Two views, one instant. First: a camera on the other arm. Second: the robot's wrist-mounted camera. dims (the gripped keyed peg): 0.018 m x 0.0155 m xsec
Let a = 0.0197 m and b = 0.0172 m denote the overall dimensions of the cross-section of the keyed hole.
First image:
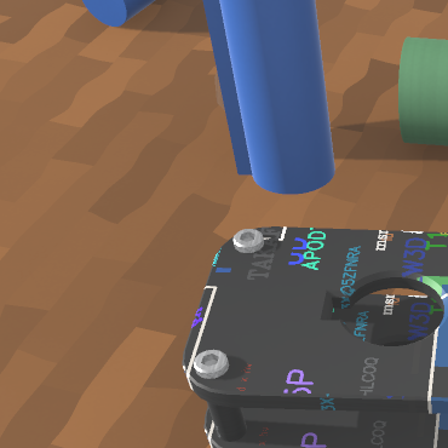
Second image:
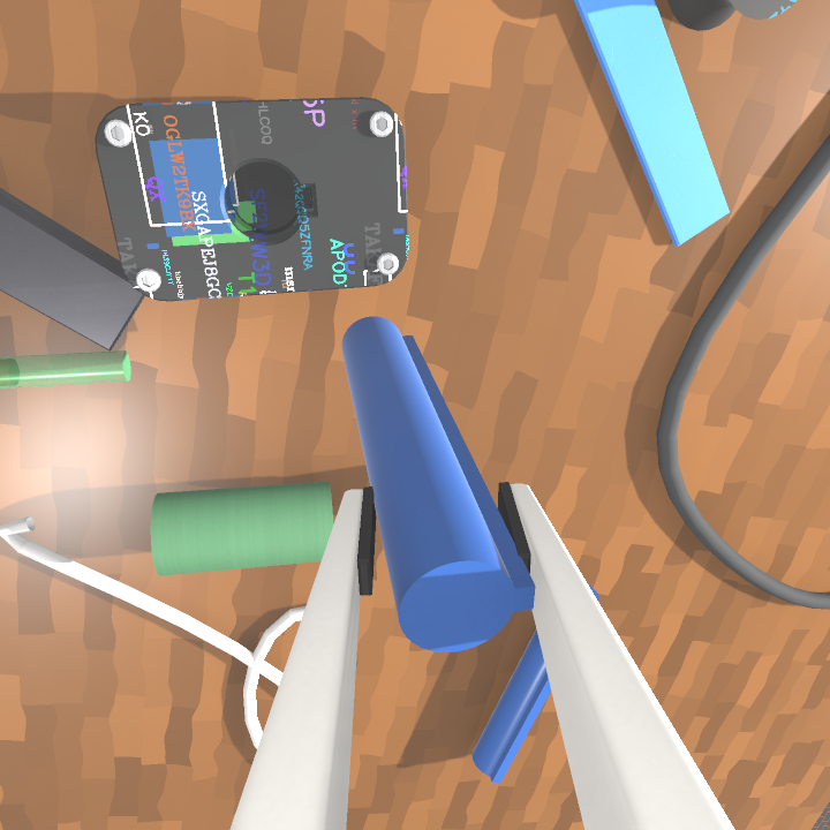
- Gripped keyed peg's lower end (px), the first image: (294, 171)
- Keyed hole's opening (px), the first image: (393, 307)
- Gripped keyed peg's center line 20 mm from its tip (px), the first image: (279, 73)
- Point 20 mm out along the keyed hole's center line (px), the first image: (384, 212)
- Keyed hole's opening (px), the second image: (263, 203)
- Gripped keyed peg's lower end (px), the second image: (372, 345)
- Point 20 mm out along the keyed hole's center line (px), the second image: (261, 215)
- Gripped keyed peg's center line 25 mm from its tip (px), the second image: (386, 387)
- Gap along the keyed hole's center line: 1 mm
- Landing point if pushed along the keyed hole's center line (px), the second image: (371, 344)
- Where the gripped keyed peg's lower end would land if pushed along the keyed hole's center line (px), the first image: (295, 177)
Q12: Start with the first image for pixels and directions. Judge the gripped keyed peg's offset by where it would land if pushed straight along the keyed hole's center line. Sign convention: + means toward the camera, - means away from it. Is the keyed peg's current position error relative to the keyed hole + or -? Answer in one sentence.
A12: The error is -.
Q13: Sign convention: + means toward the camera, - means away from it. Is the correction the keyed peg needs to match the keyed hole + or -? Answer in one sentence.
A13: The correction is +.
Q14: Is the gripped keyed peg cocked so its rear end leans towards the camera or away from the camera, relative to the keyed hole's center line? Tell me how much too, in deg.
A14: 3° away
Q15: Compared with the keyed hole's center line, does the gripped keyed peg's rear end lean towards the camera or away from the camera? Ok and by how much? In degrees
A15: 3° away
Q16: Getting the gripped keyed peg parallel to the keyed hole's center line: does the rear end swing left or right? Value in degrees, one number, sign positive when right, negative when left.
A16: -1
